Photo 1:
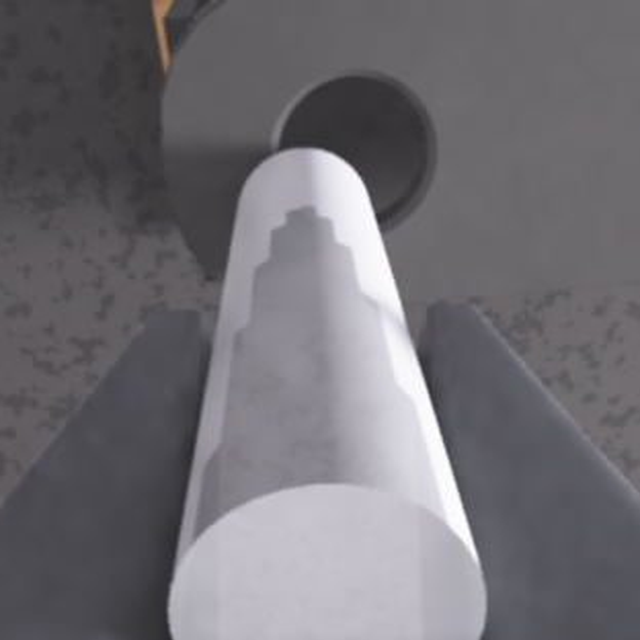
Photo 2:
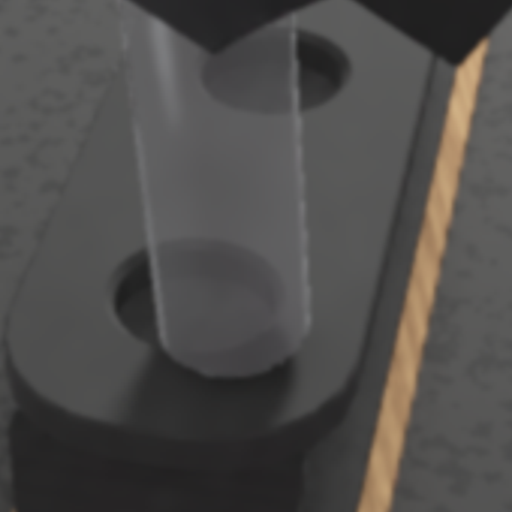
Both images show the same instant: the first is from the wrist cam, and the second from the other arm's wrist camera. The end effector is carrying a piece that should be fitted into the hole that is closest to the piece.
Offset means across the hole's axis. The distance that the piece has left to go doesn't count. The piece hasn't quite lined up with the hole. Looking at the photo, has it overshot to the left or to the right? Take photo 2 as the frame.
It has overshot to the right.
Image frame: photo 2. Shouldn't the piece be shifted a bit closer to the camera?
No
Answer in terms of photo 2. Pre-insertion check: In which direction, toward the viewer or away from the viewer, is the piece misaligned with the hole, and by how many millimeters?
Toward the viewer, 7.1 mm
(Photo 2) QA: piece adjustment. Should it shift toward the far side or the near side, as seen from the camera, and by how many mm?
Far side, 7.1 mm
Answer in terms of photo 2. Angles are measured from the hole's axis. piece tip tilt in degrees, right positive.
5.1
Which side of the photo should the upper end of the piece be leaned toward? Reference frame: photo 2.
The right.
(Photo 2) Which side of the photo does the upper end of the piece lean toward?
The left.
